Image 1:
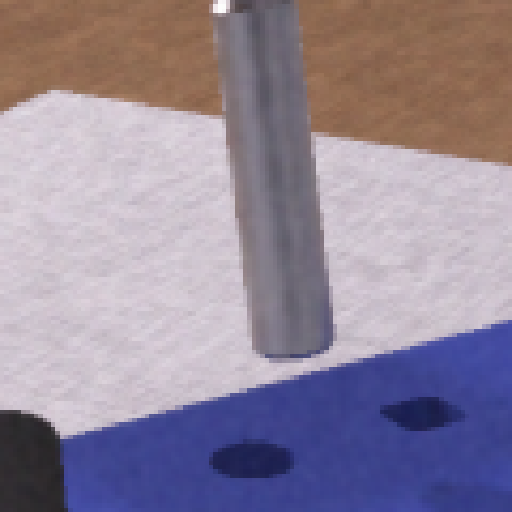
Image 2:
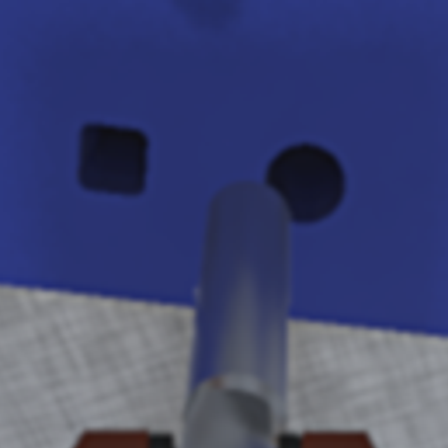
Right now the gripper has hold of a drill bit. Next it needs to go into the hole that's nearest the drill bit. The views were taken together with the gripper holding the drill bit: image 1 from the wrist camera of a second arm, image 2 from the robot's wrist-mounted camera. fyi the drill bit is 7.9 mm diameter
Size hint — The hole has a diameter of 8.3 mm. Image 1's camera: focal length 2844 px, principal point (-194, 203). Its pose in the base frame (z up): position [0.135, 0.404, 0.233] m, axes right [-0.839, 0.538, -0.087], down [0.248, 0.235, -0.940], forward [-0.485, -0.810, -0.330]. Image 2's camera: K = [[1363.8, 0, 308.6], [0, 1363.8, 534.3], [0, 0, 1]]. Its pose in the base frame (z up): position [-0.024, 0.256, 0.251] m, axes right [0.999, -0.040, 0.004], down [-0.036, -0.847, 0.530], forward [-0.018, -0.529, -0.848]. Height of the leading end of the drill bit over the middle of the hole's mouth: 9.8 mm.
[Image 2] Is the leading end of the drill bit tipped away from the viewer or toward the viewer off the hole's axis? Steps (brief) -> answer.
If it were straight, the drill bit would be seen about 19° from end-on
It's seen about 26° from end-on
Its tail end leans 26 - 19 = 7° away from the viewer, so its leading end points toward the viewer
Final answer: Toward

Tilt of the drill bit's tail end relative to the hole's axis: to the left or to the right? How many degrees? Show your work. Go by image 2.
Leading end at (248, 216)
30 mm back along its center line: (236, 391)
If it were straight, that would be at (234, 348)
The difference has a component of 3.9 px to the right
At about 13.12 px/mm, that's 3.9 / 13.12 = 0.3 mm
Its tail end leans asin(0.3 / 30) = 1° that way, so its leading end points to the left
Final answer: Right, 1 degree

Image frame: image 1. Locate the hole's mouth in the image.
(253, 460)

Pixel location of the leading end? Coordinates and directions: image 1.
(294, 350)

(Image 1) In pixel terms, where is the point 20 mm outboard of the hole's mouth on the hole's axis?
(245, 264)

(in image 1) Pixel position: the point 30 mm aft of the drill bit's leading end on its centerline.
(258, 42)

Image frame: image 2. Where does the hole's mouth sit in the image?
(304, 184)

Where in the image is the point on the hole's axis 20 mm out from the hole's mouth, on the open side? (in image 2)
(305, 255)

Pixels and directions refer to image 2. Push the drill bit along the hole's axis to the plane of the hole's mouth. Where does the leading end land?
(251, 183)

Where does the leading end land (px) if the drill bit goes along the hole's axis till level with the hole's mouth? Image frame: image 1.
(297, 444)

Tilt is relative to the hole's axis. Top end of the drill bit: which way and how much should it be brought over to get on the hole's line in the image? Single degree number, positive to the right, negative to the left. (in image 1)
5°
